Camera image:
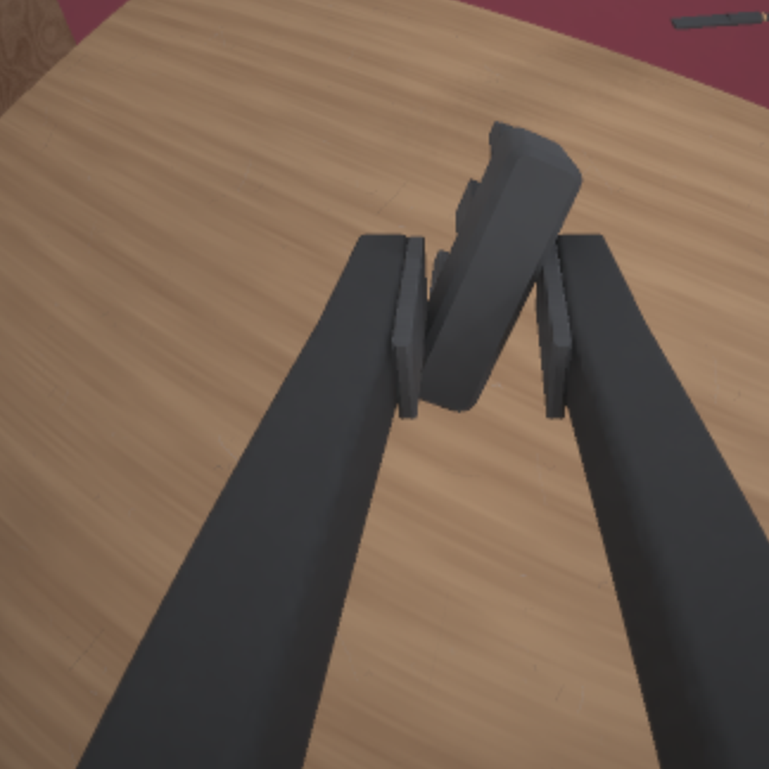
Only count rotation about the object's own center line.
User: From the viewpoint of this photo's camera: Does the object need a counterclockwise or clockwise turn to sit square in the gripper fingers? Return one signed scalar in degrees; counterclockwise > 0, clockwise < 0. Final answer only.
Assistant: 23

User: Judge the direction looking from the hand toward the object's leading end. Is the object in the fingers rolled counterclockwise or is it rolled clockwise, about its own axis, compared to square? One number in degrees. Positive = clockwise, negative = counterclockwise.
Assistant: 23

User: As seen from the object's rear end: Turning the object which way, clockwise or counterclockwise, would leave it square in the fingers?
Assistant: counterclockwise

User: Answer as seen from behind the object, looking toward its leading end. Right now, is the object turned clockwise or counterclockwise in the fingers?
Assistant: clockwise
